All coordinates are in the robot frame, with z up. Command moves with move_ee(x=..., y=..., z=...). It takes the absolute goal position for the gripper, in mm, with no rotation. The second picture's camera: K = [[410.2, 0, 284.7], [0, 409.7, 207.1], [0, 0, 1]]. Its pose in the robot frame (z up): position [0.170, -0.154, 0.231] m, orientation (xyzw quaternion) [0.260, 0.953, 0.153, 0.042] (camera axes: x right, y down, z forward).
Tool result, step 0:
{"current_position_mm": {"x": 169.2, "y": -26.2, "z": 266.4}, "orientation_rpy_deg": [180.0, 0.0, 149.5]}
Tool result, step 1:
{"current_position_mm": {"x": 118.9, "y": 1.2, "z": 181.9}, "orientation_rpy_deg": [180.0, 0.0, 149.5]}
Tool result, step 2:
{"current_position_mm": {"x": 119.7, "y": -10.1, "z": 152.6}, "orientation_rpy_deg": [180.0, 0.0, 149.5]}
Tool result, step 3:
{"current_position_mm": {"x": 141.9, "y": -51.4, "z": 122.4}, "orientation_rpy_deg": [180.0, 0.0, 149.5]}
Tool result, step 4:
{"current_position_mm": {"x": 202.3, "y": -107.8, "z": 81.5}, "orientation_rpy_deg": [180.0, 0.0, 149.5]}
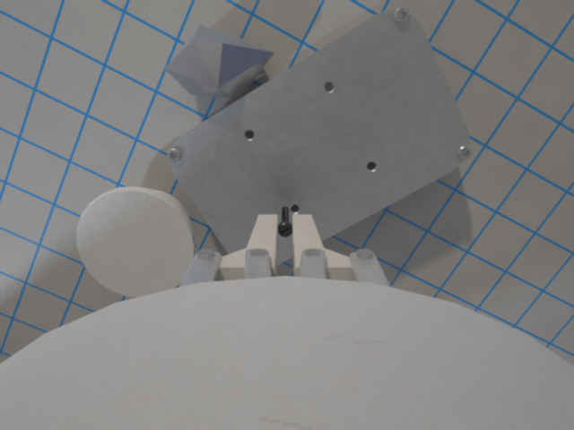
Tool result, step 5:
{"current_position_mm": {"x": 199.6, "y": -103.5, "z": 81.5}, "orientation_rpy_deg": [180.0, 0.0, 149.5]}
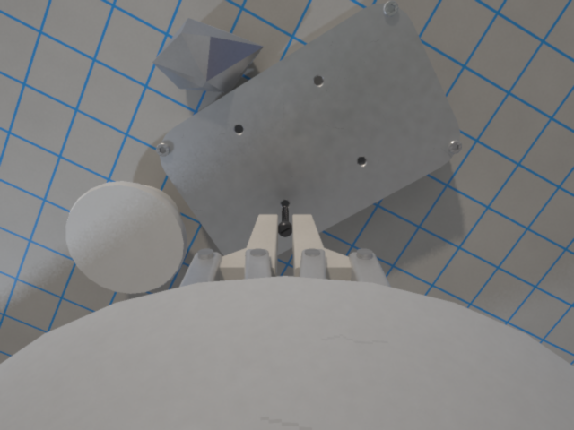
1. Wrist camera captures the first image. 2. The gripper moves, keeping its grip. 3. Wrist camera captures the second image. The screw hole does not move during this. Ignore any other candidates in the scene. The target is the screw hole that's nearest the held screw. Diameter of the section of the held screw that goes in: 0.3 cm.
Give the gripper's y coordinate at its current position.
-103.5

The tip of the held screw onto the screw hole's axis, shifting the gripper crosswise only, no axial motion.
move_ee(x=199.5, y=-103.7, z=81.5)
